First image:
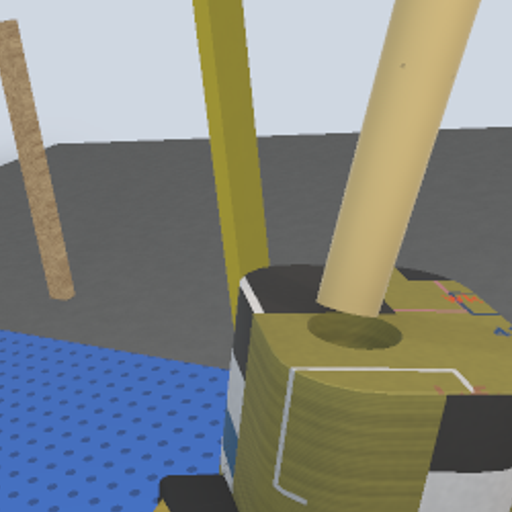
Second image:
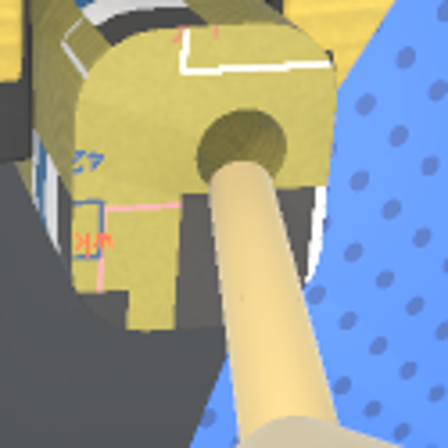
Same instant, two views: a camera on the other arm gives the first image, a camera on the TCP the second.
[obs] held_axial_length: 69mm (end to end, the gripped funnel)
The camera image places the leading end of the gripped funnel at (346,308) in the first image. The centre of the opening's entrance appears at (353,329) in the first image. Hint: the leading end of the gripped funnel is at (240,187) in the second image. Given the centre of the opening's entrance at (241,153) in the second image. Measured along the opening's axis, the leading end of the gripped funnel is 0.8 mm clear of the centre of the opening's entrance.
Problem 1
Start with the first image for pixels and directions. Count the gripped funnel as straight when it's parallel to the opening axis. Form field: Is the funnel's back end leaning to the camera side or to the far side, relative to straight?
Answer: The back end leans 13° to the far side.

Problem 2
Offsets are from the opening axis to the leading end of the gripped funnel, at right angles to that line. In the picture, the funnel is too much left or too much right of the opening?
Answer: Too much left

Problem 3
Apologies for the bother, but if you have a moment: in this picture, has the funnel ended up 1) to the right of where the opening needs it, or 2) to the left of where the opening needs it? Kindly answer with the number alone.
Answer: 2

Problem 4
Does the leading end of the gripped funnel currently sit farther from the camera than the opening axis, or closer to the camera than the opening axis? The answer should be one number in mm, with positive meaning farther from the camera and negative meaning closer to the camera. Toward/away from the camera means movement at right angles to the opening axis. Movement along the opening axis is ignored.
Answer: 3

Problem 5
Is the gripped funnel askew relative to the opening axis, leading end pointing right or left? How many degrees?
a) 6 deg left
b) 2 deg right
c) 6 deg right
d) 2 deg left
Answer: a

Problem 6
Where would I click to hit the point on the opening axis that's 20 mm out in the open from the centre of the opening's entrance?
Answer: (396,93)

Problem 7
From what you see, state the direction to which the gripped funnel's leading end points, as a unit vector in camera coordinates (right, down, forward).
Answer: [-0.20, 0.94, 0.28]

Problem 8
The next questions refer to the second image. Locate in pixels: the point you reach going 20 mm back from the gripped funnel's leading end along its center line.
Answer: (266,318)

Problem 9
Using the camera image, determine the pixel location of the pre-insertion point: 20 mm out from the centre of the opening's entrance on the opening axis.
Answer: (320,239)

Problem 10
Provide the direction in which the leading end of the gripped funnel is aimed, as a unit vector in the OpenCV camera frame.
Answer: [0.11, -0.59, 0.80]

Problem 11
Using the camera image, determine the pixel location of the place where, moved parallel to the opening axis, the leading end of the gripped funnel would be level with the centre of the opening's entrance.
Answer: (237,184)

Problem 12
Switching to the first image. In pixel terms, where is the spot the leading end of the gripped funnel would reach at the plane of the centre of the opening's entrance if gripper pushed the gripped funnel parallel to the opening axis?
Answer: (345,316)

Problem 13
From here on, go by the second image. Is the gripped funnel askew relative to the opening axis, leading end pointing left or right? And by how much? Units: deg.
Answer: 10 deg right

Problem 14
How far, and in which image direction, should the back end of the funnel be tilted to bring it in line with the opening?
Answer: 10° to the right

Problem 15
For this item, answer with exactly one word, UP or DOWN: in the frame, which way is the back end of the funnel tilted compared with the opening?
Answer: DOWN
